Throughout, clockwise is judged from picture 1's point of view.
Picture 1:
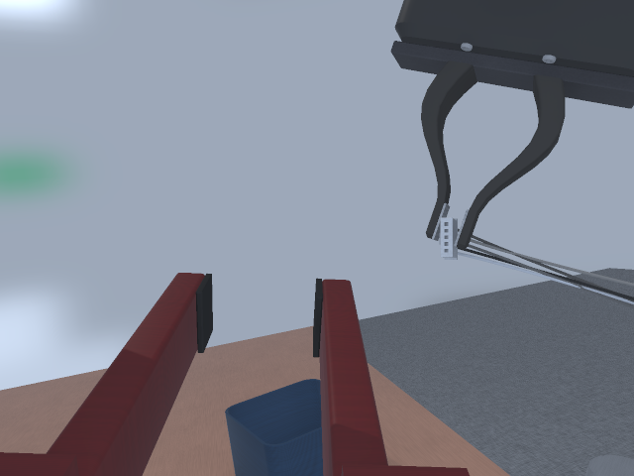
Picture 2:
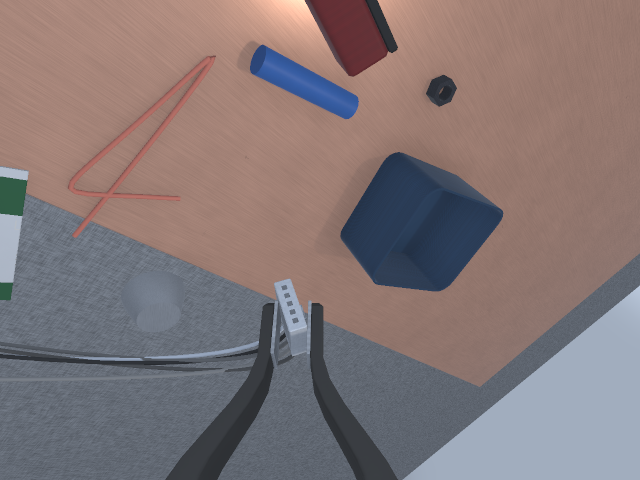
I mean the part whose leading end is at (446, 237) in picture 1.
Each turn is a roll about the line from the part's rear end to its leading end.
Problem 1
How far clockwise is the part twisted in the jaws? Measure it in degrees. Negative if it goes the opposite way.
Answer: -19.2
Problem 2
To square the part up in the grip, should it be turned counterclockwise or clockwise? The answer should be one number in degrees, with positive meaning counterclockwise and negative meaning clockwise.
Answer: -19.2
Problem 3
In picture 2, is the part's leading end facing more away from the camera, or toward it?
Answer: Toward
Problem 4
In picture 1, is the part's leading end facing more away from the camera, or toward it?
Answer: Toward
